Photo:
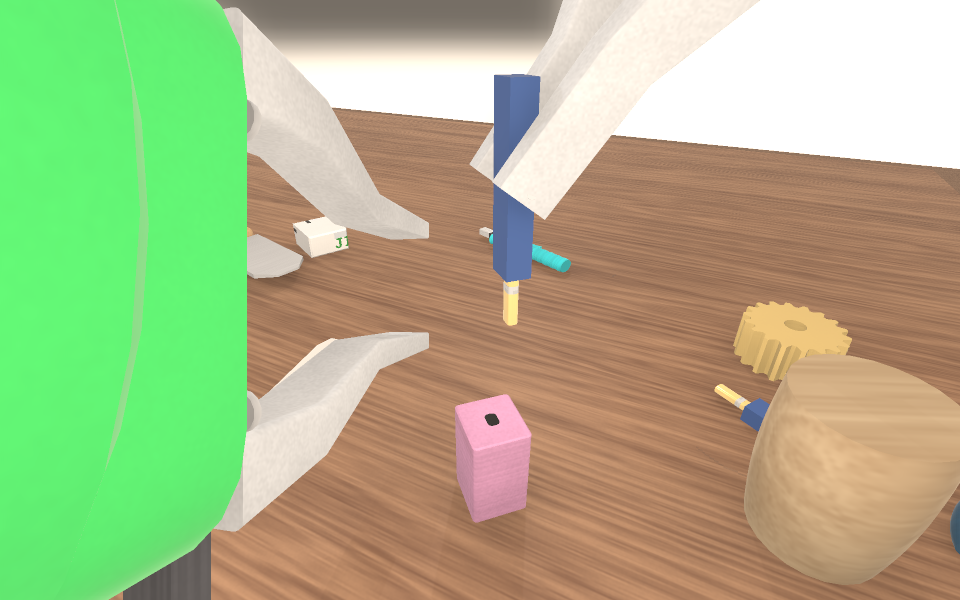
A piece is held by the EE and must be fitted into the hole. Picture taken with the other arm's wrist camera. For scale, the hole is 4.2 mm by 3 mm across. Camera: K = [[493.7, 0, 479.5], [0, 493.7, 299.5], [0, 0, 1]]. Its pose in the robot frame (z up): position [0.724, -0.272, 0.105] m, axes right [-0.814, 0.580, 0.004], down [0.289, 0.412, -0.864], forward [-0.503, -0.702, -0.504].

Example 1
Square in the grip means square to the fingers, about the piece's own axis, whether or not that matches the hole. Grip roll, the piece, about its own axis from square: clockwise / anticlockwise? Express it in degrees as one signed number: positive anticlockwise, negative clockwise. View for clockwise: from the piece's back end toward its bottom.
0
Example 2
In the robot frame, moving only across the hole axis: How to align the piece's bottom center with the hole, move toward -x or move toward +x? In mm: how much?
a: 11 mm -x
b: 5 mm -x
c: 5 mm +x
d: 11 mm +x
c
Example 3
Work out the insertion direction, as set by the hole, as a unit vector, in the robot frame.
[0.00, 0.00, -1.00]
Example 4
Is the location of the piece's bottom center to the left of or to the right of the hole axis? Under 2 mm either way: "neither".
right
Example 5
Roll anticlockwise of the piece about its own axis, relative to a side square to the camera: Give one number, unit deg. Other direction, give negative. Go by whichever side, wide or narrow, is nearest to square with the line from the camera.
24
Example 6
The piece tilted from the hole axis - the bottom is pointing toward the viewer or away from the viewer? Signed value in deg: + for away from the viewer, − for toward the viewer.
-2
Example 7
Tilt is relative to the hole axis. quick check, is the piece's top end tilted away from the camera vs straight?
yes
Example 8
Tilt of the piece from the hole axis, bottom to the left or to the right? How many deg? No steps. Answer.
1° right
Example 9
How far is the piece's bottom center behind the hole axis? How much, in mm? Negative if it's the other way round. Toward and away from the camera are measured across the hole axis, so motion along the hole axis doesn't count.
4
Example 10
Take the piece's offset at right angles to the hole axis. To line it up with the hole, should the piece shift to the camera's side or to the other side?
the camera's side
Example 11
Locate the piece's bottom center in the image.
x=510, y=321
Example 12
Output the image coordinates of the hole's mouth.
x=492, y=419
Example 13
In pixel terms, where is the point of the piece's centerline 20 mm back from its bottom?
x=512, y=236
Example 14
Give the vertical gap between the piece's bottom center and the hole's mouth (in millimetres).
26
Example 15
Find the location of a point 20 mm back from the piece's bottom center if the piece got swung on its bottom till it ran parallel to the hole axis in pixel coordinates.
x=513, y=238
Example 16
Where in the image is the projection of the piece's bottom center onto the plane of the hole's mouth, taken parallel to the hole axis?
x=506, y=409
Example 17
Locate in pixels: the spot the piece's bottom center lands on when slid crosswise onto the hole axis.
x=494, y=329
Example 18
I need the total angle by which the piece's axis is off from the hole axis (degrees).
2
